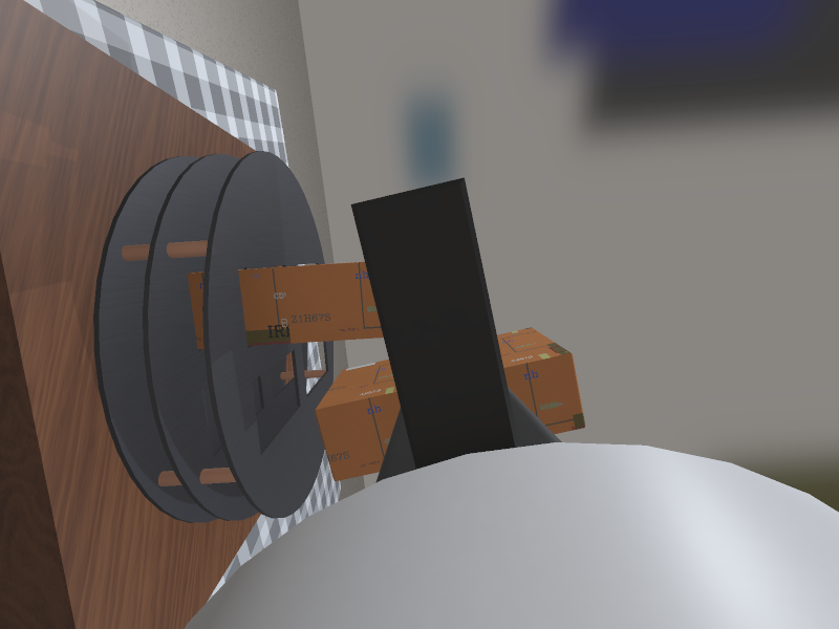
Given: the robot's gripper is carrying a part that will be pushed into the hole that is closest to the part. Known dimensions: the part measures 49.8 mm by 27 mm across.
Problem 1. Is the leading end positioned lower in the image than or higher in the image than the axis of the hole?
Lower
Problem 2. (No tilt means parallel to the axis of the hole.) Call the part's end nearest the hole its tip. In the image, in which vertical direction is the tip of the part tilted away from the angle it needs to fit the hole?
Down
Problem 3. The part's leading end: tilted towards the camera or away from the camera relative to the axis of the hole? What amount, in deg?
Away, 3.1 deg
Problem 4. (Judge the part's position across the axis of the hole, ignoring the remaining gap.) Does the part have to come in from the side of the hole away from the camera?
No
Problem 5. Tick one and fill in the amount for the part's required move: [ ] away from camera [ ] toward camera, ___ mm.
Away from camera, 5.5 mm
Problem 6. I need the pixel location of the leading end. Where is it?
x=337, y=418
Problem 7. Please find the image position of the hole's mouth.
x=279, y=395
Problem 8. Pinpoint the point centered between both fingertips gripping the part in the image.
x=450, y=389
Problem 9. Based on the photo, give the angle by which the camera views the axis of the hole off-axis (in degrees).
70.6 deg
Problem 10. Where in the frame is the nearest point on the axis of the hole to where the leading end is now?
x=340, y=391
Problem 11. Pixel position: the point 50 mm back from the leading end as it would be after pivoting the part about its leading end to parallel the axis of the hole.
x=461, y=410
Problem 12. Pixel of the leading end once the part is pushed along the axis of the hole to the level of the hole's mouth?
x=274, y=422
